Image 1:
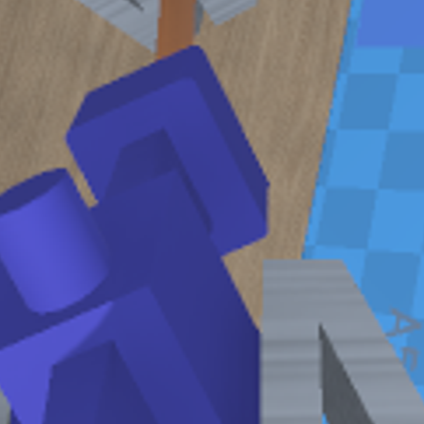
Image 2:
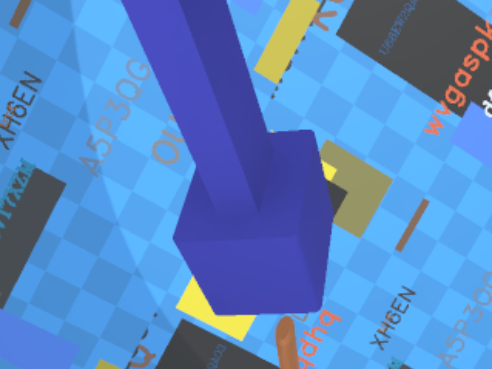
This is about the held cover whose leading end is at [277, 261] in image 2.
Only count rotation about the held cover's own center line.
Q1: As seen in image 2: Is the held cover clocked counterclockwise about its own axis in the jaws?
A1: Yes
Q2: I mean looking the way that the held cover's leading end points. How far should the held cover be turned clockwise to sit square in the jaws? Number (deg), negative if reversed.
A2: +23
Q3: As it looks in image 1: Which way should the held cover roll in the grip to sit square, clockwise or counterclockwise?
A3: Clockwise
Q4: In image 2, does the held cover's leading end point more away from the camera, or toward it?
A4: Away
